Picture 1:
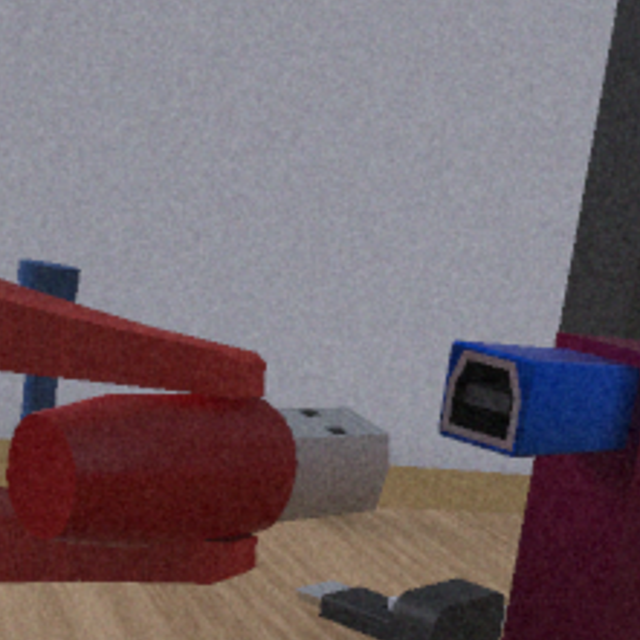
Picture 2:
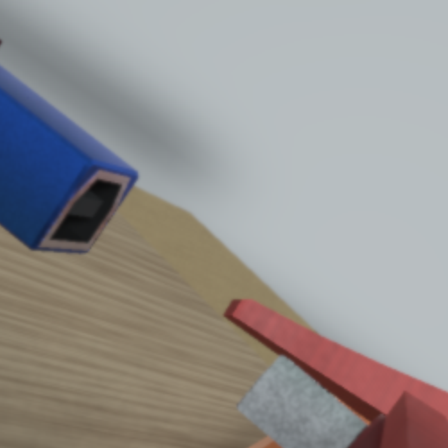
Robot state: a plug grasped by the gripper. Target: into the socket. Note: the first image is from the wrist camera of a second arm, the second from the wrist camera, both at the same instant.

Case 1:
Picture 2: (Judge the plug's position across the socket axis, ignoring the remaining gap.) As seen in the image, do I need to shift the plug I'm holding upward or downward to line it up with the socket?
upward
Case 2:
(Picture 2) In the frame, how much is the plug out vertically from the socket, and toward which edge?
2.8 mm, toward the bottom edge
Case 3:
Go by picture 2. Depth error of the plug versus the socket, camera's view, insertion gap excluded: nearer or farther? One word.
farther
